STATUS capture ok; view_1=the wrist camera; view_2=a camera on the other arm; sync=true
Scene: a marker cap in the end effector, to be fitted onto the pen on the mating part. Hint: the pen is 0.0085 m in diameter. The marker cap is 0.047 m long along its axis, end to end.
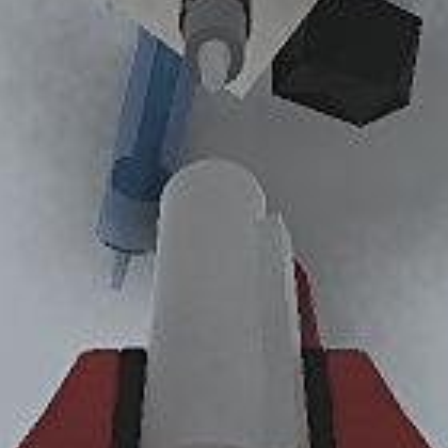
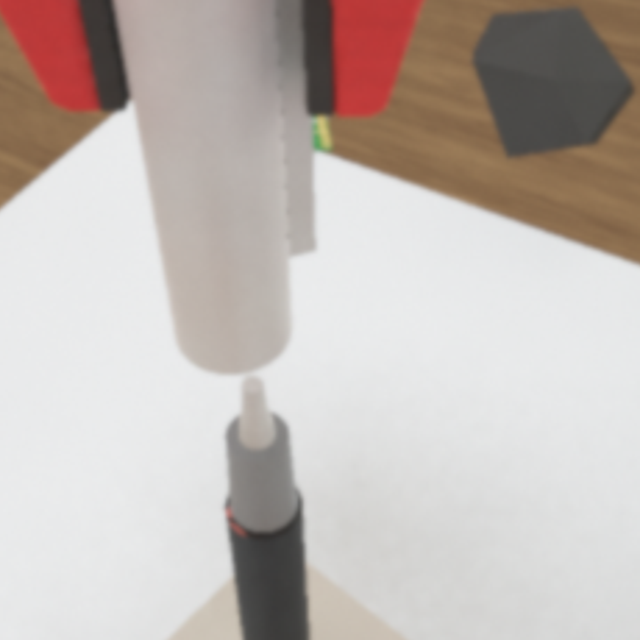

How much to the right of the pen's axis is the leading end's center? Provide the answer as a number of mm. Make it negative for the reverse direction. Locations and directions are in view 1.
0.4

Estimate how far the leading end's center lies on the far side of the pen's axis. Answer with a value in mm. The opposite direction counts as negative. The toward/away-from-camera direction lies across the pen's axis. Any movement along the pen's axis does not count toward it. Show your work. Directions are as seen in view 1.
View 1: leading end at (213, 205), pen at (213, 81)
View 2: leading end at (233, 329), pen at (252, 384)
Let g be the gap along the axis, d the offset away from view 1's camera, and s the offset to the right in view 1
s ≈ 0.4 mm
In view 1 it looks 13.0 mm out along the axis: 0.33 g + 0.95 d = 13.0
In view 2 it looks 5.3 mm out along the axis: 0.65 g - 0.74 d - 0.16 s = 5.3
Solving: g = 17.1 mm, d = 7.8 mm
=> 7.8

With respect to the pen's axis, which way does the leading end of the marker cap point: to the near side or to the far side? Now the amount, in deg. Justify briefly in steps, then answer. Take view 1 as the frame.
If it were straight, the marker cap would be seen about 25° from end-on
It's seen about 29° from end-on
Its back end leans 29 - 25 = 4° to the far side, so its leading end points to the near side
=> 4° to the near side
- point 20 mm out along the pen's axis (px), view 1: (211, 147)
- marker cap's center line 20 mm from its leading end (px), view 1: (211, 307)
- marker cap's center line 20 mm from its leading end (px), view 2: (215, 175)
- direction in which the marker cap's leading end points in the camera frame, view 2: [0.07, 0.68, 0.73]
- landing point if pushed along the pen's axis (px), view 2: (245, 441)
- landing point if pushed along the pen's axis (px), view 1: (214, 144)

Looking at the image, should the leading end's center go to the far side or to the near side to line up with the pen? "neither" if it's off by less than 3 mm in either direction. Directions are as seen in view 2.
far side

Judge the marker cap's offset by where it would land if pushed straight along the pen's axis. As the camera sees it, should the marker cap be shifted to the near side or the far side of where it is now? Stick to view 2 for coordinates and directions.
the far side

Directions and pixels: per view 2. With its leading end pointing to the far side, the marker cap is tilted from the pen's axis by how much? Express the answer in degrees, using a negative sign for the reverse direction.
4
